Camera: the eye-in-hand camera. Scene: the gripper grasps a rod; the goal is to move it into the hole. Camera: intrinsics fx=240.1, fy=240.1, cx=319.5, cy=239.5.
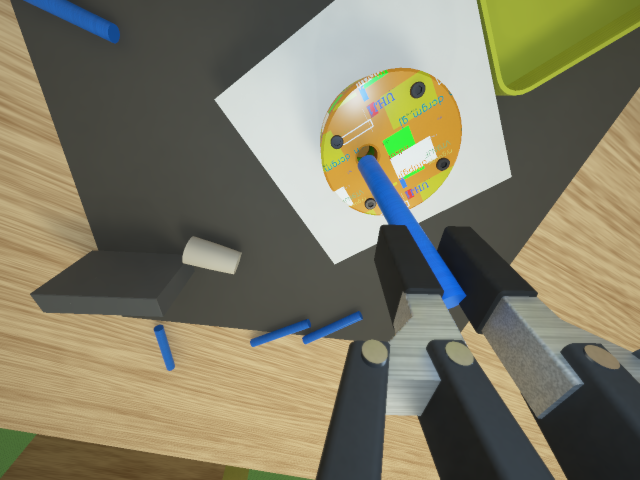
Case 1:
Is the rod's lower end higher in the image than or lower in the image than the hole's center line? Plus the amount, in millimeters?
2.2 mm lower

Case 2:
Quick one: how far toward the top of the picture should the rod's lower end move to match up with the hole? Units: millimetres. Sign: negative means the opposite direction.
2.2

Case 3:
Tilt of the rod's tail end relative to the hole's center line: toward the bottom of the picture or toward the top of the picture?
down

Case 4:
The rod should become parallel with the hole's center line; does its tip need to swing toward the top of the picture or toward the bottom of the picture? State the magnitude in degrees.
17 deg down

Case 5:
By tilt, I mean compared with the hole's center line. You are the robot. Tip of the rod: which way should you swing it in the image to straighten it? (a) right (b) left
a

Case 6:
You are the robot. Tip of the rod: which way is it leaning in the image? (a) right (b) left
b

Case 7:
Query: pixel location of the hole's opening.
(367, 156)

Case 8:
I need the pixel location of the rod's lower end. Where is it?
(366, 163)

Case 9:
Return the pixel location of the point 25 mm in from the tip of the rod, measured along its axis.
(384, 192)

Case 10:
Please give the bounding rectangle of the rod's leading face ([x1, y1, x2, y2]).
[357, 154, 376, 172]

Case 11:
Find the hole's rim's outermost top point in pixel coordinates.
(368, 146)

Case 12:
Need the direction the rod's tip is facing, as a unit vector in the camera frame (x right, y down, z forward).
[-0.19, -0.74, 0.65]

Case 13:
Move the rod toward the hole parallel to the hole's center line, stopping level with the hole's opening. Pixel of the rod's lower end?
(364, 161)
